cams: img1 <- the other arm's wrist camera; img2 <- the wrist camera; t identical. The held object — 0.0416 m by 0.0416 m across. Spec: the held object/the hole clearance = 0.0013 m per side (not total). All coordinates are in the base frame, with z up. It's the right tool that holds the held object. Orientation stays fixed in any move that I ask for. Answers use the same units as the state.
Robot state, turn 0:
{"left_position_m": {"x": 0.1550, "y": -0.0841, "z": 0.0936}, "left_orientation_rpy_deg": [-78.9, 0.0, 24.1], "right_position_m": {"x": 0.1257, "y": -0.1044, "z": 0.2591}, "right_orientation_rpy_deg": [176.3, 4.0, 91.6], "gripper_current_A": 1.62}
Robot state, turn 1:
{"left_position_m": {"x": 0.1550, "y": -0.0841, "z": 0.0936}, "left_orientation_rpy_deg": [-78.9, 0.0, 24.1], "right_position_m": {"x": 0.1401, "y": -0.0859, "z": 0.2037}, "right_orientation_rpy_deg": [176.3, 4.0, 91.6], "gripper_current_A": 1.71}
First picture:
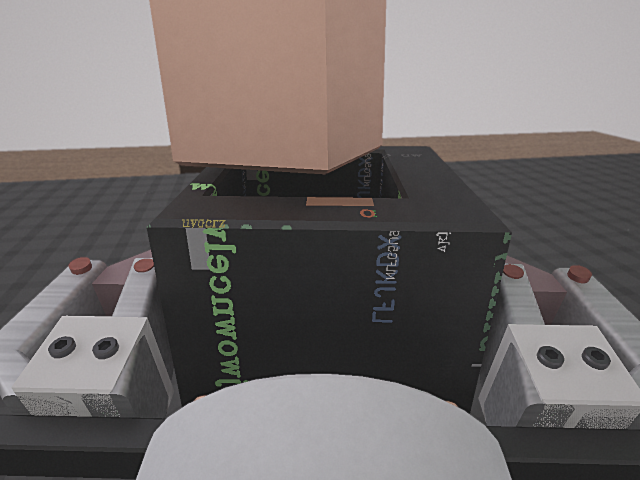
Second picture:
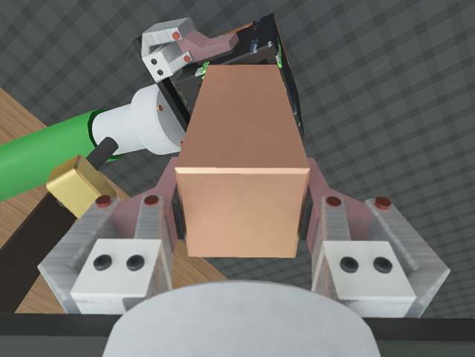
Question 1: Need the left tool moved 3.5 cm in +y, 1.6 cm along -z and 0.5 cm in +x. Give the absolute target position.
{"x": 0.1600, "y": -0.0491, "z": 0.0776}

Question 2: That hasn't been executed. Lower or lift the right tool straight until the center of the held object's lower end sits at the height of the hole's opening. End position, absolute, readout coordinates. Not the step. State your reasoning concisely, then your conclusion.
Now at {"x": 0.1401, "y": -0.0859, "z": 0.2037}
Move by {"x": 0.0000, "y": 0.0000, "z": -0.0029}
x: 0.1401 + 0.0000 = 0.1401
y: -0.0859 + 0.0000 = -0.0859
z: 0.2037 - 0.0029 = 0.2008
Answer: {"x": 0.1401, "y": -0.0859, "z": 0.2008}

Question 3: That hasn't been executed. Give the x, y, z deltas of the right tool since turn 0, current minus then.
{"x": 0.0144, "y": 0.0185, "z": -0.0554}
